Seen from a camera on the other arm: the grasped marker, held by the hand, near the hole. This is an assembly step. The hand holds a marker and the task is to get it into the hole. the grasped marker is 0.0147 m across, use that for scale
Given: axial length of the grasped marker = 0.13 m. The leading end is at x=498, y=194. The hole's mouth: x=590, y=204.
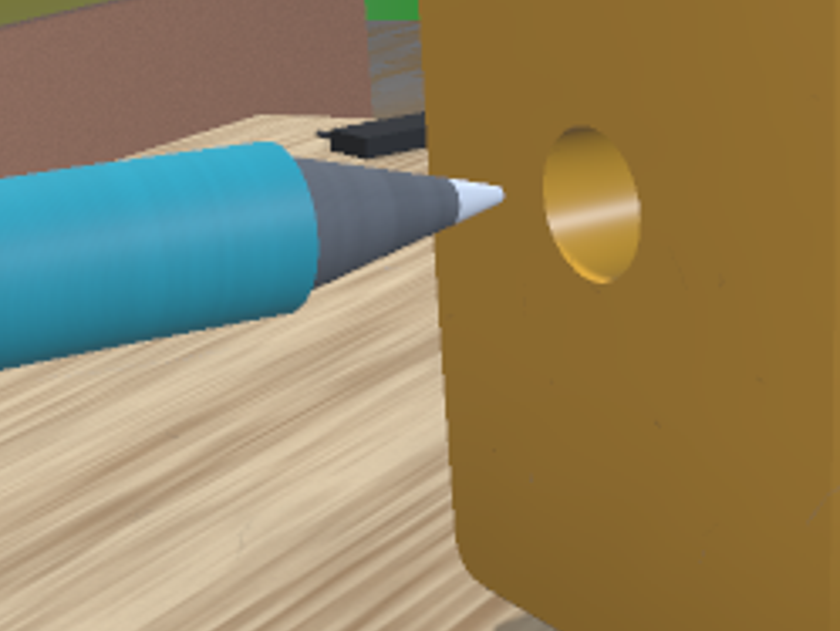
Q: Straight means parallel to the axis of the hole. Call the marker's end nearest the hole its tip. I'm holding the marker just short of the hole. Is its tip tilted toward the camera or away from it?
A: Away from the camera.
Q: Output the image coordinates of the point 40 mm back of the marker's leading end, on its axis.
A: x=89, y=258
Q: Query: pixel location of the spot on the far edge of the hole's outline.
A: x=546, y=213
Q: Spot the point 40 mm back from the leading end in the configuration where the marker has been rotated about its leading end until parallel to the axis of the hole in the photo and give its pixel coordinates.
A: x=88, y=287
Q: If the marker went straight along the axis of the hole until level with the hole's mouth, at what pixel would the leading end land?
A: x=590, y=175
